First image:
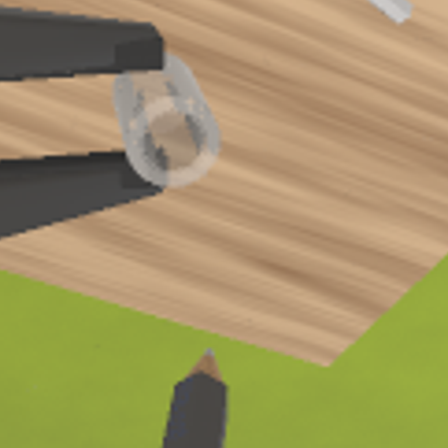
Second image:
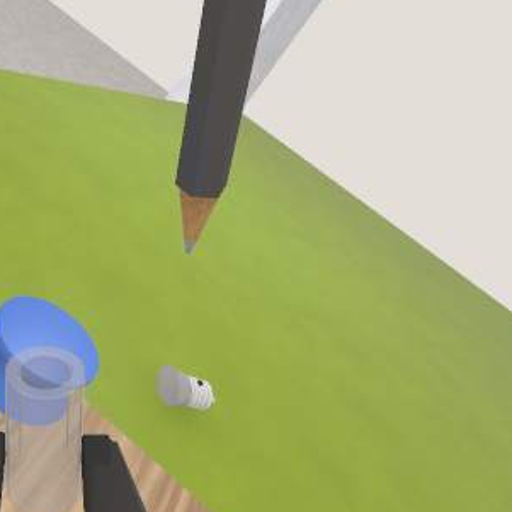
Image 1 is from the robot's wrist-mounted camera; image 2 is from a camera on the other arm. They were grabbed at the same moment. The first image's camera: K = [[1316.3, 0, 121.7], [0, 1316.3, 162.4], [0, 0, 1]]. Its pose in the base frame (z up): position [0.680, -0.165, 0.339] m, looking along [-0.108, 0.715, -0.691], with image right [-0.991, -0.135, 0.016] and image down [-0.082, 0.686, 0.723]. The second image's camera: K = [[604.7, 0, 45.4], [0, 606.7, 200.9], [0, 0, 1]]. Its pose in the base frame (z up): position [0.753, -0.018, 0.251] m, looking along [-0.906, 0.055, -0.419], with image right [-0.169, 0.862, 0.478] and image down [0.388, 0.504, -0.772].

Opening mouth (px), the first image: (173, 142)
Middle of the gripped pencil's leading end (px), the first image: (209, 350)
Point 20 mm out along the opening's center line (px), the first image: (186, 177)
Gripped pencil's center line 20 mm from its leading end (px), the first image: (200, 406)
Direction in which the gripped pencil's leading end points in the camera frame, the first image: [0.14, -0.32, 0.94]
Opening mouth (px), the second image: (45, 369)
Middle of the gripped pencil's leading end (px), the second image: (187, 252)
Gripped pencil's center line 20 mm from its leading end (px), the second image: (203, 172)
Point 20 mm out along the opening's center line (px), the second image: (46, 293)
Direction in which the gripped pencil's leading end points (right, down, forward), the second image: [-0.01, 0.81, 0.58]
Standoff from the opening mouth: 29.2 mm
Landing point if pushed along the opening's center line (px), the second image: (173, 366)
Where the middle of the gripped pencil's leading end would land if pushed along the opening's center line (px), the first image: (188, 283)
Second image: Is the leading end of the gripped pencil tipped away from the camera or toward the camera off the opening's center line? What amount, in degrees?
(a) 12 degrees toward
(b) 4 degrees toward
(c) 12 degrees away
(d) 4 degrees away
c
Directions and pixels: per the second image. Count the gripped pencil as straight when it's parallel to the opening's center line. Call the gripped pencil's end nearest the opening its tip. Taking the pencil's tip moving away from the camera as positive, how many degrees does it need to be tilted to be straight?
-12°
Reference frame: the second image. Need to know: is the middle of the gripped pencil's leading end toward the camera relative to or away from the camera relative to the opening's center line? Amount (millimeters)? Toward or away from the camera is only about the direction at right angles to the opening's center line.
Away, 6.0 mm
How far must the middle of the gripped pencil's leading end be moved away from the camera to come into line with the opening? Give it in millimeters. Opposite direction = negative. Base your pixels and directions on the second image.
-6.0
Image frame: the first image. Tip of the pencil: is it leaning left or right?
Right.
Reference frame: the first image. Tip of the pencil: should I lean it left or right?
Left.
